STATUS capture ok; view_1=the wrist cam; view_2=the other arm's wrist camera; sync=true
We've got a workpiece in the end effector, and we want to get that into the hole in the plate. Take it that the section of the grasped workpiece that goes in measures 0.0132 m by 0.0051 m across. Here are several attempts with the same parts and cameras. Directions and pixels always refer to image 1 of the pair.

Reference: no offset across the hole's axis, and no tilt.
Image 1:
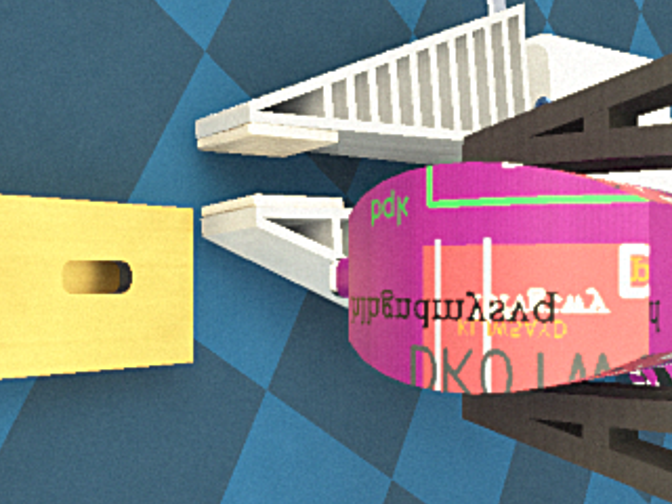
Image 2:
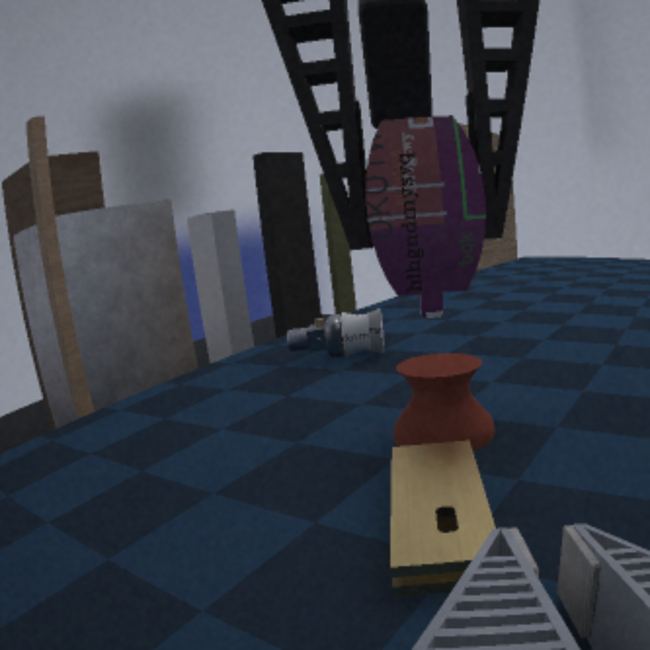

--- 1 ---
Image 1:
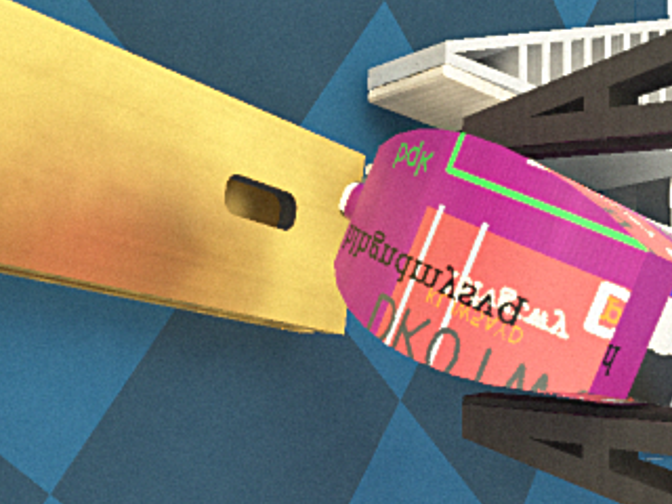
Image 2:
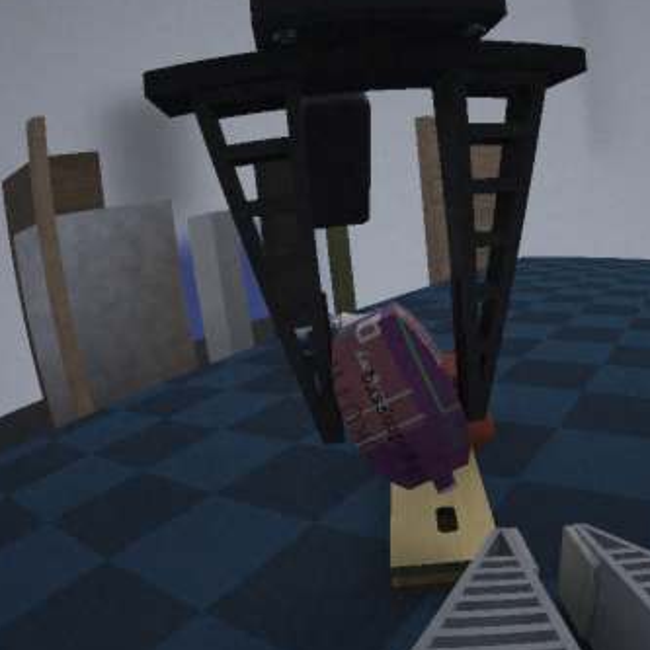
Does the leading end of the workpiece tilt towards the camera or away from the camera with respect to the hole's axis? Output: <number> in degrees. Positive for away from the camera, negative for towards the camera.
7
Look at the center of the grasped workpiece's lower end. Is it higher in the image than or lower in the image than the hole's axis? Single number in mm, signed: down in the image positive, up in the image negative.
1.4
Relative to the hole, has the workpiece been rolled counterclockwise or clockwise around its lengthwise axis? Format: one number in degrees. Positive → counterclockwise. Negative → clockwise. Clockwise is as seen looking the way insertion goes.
1
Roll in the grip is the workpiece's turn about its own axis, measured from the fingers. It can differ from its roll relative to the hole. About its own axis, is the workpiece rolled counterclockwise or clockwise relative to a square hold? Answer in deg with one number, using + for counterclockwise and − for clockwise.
-11
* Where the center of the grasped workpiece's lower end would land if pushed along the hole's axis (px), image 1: (291, 211)
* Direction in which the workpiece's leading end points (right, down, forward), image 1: [-0.70, -0.34, 0.63]

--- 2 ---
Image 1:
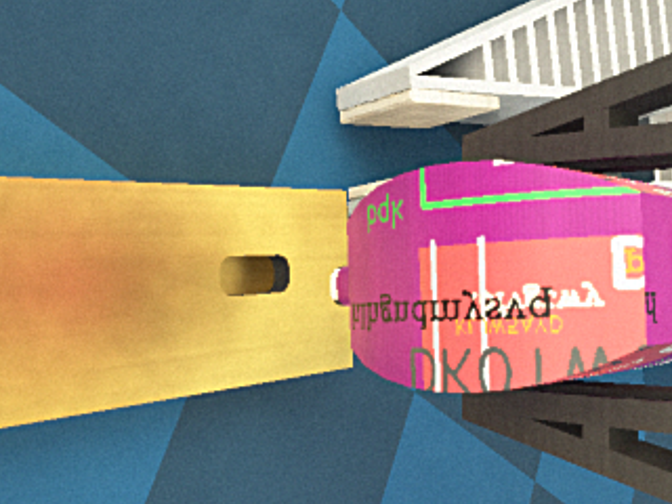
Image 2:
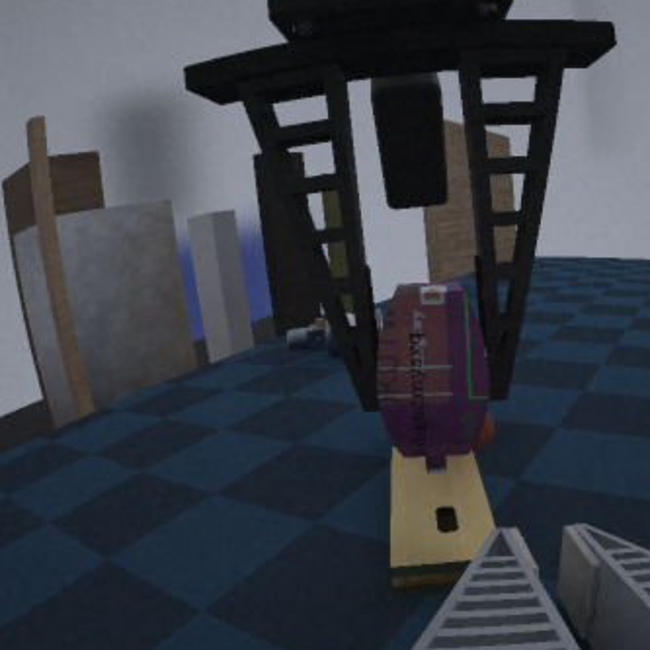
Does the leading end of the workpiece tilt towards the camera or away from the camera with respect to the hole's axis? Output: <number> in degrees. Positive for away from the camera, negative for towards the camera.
1
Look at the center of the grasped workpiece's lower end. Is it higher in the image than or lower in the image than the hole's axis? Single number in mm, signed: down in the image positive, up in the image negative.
1.8
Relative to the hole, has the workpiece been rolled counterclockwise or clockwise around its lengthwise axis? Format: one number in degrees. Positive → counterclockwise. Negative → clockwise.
-2
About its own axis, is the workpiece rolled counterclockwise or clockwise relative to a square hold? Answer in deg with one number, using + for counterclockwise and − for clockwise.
0
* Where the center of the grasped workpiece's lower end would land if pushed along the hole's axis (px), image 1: (265, 287)
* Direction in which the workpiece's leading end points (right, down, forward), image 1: [-0.79, 0.05, 0.61]

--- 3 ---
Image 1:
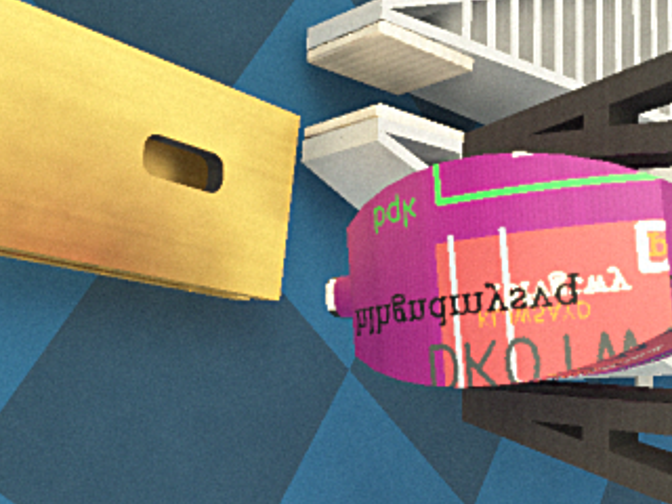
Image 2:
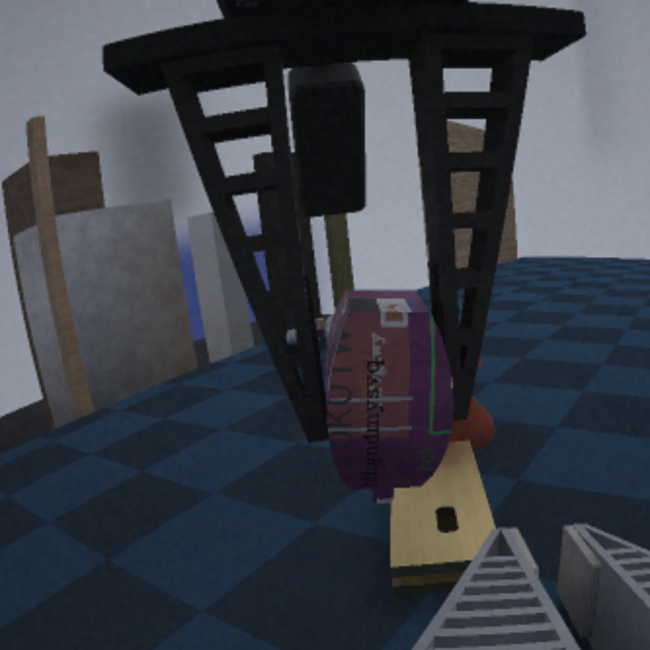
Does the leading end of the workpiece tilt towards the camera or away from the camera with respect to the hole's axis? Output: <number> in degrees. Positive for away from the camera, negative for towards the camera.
-6
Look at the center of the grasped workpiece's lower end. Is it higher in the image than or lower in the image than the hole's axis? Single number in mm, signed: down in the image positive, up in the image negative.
18.3
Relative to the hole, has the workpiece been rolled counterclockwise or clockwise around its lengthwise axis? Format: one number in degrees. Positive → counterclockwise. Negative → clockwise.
7
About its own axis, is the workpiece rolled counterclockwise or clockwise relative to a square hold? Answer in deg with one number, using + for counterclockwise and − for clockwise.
-2
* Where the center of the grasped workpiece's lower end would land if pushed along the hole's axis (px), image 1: (252, 297)
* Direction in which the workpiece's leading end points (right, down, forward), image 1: [-0.85, 0.11, 0.51]
